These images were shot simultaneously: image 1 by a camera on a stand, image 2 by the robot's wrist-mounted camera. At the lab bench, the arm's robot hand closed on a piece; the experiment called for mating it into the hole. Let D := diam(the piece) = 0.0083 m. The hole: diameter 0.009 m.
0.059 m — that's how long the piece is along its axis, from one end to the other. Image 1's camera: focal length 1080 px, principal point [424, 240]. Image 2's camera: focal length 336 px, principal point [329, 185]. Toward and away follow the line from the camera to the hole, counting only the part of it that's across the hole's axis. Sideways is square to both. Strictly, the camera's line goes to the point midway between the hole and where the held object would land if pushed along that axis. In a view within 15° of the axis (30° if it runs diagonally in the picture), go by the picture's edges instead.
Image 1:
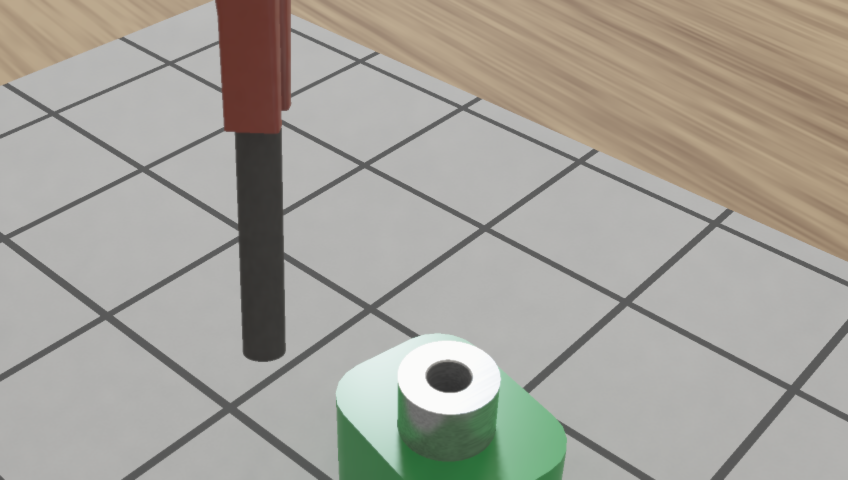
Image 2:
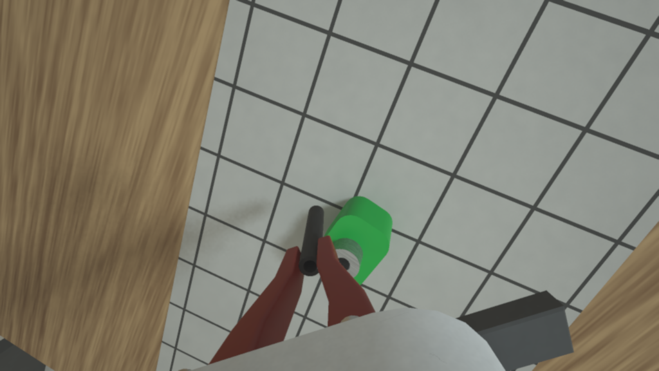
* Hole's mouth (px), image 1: [449, 376]
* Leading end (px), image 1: [264, 351]
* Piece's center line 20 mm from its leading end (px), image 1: [261, 258]
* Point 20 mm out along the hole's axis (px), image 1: [453, 299]
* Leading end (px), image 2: [316, 212]
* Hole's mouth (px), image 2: [341, 264]
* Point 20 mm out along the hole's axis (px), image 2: [334, 285]
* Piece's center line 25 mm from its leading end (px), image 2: [314, 230]
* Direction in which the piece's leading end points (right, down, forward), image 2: [0.00, -0.25, 0.97]
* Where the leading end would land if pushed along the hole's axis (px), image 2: [319, 208]
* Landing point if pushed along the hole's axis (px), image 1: [266, 372]

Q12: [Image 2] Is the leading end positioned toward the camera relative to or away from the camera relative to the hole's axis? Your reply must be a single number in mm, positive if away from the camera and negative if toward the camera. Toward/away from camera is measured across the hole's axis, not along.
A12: -25.8

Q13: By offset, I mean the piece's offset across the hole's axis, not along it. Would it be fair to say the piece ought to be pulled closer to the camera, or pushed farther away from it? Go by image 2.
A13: pushed

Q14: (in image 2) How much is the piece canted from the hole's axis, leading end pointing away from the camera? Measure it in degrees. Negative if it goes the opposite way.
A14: 10

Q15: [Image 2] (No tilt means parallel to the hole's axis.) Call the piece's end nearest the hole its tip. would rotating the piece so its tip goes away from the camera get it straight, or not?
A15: no

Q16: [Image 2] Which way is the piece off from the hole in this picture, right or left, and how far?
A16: Left, 25.6 mm

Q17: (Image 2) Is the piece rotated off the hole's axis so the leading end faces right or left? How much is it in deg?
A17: 10 degrees left
